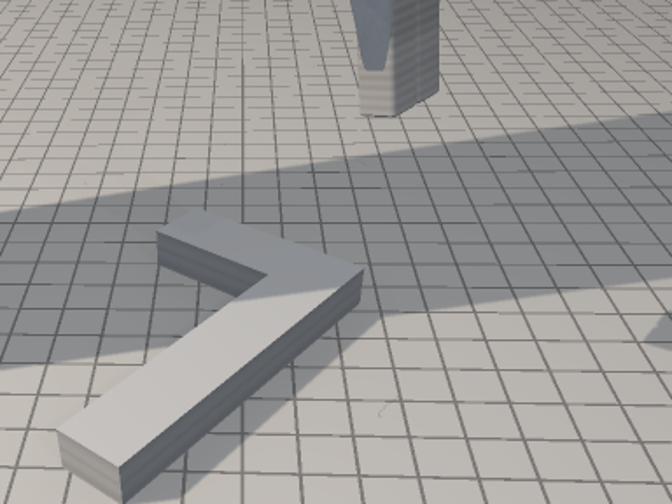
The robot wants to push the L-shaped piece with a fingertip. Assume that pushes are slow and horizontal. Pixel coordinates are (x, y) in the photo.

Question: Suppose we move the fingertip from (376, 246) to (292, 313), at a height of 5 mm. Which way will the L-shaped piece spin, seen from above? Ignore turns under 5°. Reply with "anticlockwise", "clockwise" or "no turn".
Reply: clockwise

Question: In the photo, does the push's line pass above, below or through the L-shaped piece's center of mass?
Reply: Below it

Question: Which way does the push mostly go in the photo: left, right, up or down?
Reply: left
